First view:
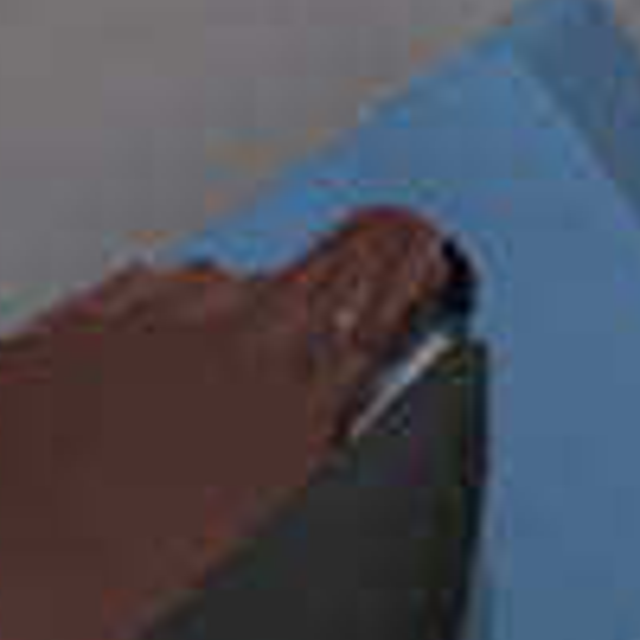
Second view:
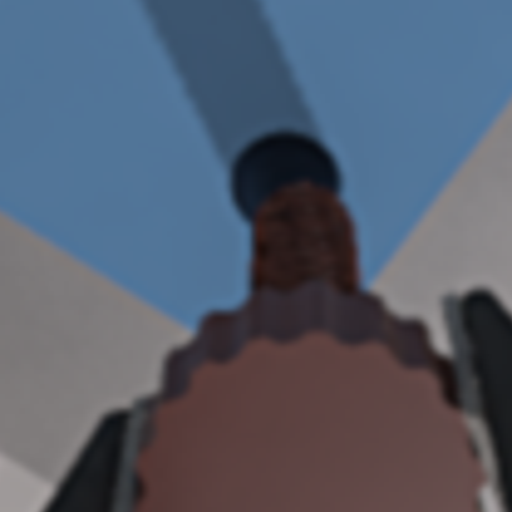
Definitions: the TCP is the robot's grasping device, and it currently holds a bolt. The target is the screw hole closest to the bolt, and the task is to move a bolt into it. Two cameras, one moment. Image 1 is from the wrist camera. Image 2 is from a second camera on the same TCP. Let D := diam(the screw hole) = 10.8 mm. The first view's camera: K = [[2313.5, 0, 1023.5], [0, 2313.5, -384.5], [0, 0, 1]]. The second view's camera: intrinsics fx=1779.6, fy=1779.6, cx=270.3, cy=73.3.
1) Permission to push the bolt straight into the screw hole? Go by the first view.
Not yet. Move the bolt 0.5 mm to the right and 3.4 mm toward the bottom of the picture. Then guide it straight in.
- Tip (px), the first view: [384, 266]
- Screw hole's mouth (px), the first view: [407, 294]
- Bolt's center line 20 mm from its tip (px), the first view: [301, 350]
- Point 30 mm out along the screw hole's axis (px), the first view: [282, 431]
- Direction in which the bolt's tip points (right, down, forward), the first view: [0.00, 0.00, 1.00]
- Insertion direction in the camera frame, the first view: [0.00, 0.00, 1.00]
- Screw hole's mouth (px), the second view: [285, 184]
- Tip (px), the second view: [303, 231]
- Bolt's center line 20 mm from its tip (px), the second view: [306, 319]
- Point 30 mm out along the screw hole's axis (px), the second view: [285, 312]
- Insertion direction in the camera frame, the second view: [0.01, -0.28, 0.96]
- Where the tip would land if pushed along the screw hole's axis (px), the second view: [303, 214]
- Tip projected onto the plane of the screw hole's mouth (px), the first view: [400, 249]
